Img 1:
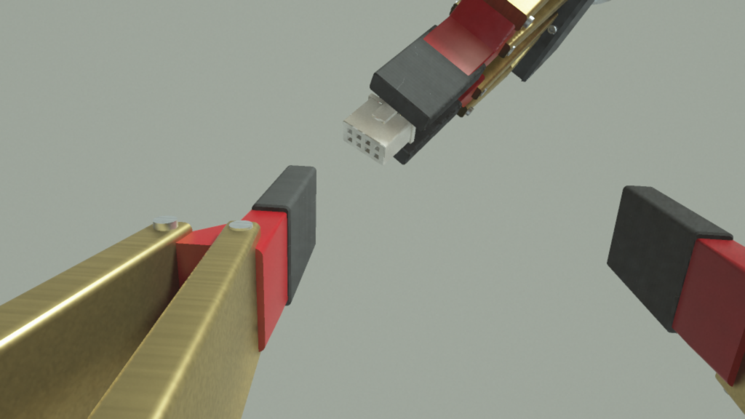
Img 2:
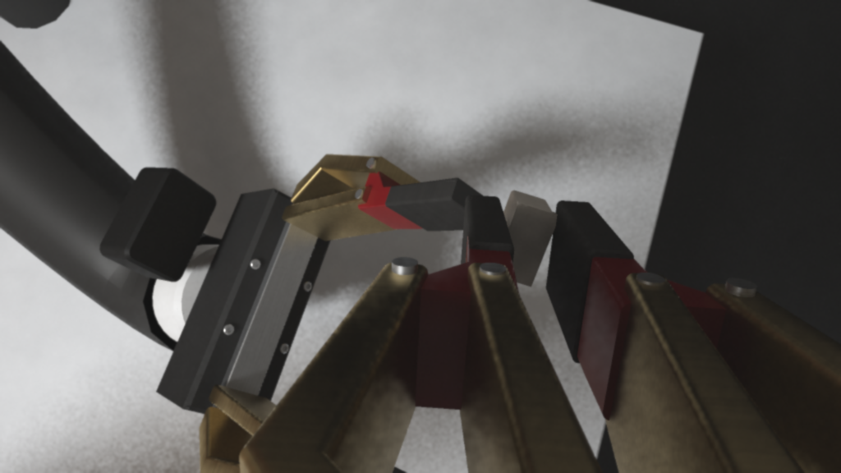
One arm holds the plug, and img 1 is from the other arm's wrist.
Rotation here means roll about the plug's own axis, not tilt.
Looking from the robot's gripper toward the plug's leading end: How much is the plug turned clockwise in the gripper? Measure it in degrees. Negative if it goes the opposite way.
14

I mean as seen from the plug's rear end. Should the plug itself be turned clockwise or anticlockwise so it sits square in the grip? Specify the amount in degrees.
anticlockwise, 14 degrees

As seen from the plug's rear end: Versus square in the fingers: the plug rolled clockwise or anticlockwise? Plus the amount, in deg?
clockwise, 14 degrees

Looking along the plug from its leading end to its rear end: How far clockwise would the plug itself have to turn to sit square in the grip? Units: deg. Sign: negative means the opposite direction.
14
